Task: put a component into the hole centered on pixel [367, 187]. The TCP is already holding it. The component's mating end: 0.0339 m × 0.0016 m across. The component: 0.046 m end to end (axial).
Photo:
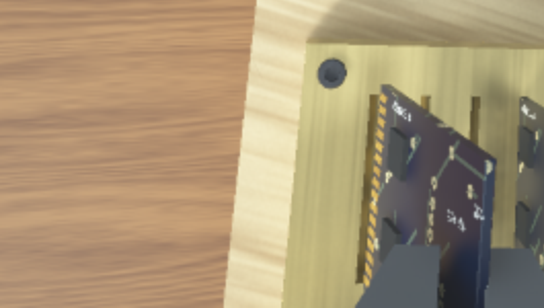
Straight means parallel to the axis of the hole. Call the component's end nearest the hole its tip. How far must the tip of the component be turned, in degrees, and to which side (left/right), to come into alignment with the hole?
12 degrees, right
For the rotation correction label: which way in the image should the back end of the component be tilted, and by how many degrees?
Left, 12°
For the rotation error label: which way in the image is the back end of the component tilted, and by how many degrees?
Right, 12°
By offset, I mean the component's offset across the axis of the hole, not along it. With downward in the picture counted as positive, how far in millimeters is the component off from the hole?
-5 mm
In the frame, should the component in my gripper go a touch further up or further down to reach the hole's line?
down
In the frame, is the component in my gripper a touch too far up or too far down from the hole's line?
up
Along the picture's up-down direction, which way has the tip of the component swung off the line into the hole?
Upward
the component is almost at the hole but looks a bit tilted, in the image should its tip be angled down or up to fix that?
its tip should be angled down.
